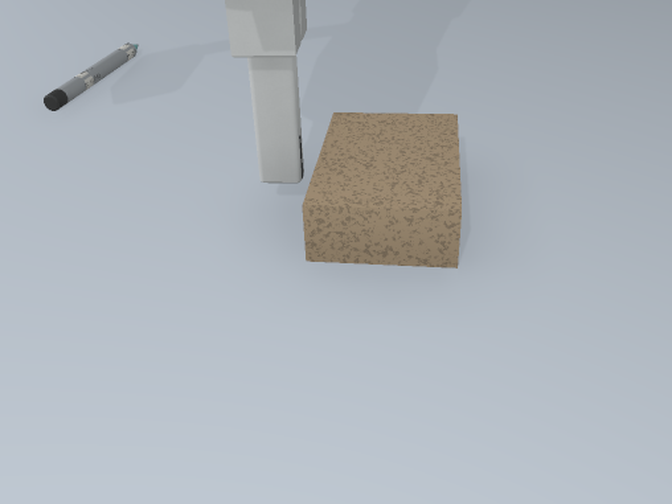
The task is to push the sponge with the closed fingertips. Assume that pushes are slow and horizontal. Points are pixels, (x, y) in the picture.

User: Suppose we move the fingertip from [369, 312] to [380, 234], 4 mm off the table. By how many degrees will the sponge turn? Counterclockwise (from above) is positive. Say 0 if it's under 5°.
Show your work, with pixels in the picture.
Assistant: In the picture, it goes mostly up.
The center of mass is at [388, 181]. Projected to the push's height, it's at [388, 198].
The push's line passes through the center of mass.
Pushing up, through the center of mass, slides it with almost no turn.
Answer: 0
